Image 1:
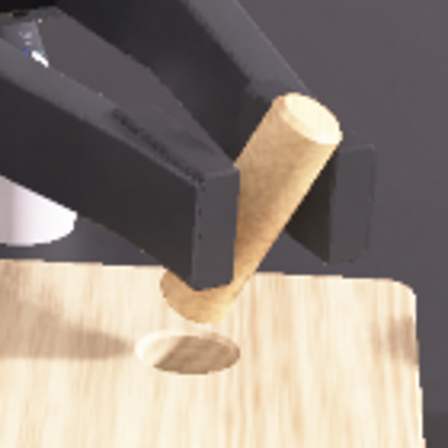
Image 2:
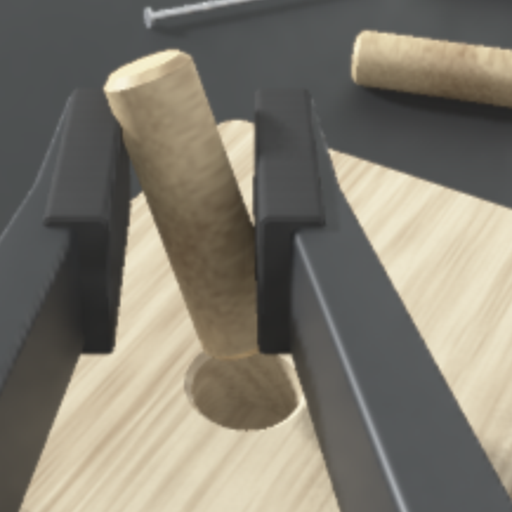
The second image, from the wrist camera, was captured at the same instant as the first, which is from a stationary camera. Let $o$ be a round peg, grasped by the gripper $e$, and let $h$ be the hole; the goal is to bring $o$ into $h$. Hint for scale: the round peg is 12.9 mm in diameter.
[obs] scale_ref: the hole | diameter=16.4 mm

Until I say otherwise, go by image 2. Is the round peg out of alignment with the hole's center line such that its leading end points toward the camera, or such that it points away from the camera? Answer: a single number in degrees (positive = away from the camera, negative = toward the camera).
-18
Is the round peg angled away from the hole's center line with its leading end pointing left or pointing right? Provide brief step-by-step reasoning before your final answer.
Leading end at (247, 340)
30 mm back along its center line: (175, 148)
If it were straight, that would be at (249, 166)
The difference has a component of 75.8 px left
At about 7.35 px/mm, that's 75.8 / 7.35 = 10.3 mm
Its tail end leans asin(10.3 / 30) = 20° that way, so its leading end points right
=> Right
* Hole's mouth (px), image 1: (188, 351)
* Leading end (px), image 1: (188, 304)
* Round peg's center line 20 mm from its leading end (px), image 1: (245, 217)
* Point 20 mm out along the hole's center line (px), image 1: (193, 247)
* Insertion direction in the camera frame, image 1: [-0.02, 0.87, 0.48]
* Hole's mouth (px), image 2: (246, 382)
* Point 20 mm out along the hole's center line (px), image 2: (248, 275)
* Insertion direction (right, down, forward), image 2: [0.00, 0.90, 0.44]
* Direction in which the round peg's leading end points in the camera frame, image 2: [0.34, 0.93, 0.12]
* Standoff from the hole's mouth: 8.7 mm
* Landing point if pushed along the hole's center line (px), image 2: (246, 386)
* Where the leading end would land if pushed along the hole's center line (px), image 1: (186, 349)
